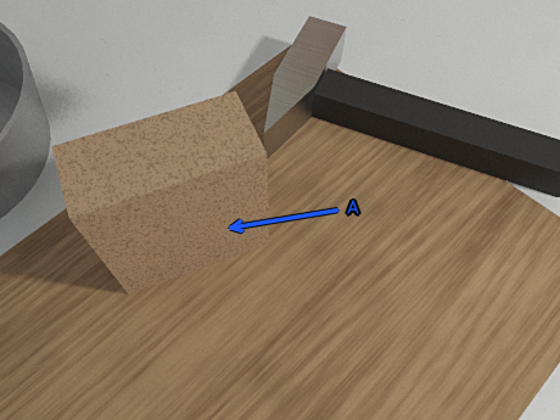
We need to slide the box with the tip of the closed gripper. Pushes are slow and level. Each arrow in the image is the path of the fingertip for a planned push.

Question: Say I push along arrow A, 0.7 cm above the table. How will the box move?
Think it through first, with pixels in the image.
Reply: The push goes from [336, 210] to [231, 227].
In the image, it goes mostly left.
The center of mass is at [177, 202]. Projected to the push's height, it's at [188, 234].
The push's line passes through the center of mass.
Pushing left, through the center of mass, slides it with almost no turn.
Answer: It slides along with almost no turn.
